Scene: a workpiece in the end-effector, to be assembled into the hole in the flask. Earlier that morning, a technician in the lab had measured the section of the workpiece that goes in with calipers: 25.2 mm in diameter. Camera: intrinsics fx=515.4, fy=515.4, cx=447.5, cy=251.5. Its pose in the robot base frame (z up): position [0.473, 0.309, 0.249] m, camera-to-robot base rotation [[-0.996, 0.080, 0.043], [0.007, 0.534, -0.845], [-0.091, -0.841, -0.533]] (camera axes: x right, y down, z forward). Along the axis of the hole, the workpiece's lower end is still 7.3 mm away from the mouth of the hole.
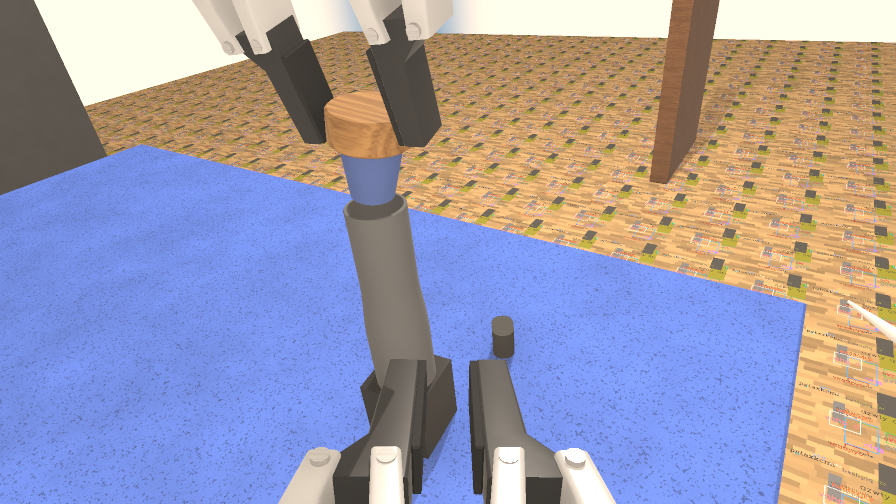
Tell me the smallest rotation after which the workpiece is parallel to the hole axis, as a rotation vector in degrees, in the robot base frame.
[4, 9, 0]
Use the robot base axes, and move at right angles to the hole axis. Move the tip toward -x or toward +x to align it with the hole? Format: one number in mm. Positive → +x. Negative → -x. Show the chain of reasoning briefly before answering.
Move to the right ≈ 0.0 mm, along [-0.98, -0.19, 0.00]
Move away from the viewer ≈ 3.5 mm, along [0.19, -0.98, 0.00]
x: 0.0 × -0.98 + 3.5 × 0.19 = 0.7 mm
Final answer: +0.7
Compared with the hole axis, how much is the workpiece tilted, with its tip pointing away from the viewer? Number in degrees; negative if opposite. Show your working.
Tip at (372, 193)
30 mm back along its center line: (370, 128)
If it were straight, that would be at (360, 126)
The difference has a component of 2.3 px toward the viewer
At about 0.78 px/mm, that's 2.3 / 0.78 = 2.9 mm
Its back end leans asin(2.9 / 30) = 6° that way, so its tip points away from the viewer
Final answer: +6
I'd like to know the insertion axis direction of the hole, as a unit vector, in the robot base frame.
[0.00, 0.00, -1.00]
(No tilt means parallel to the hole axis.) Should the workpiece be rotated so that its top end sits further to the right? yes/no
no
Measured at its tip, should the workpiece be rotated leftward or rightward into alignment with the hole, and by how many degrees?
Rightward, 8°
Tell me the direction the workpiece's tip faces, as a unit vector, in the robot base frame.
[0.15, -0.07, -0.99]
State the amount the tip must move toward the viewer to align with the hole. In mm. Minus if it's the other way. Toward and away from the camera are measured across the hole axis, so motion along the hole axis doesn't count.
-3.5
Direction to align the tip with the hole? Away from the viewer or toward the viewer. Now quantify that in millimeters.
Away, 3.5 mm
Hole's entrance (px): (375, 205)
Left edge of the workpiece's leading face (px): (350, 194)
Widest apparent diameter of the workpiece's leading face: 45 px
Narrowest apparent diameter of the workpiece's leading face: 22 px
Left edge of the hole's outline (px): (346, 210)
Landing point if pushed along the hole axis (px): (375, 208)
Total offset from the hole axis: 3.5 mm
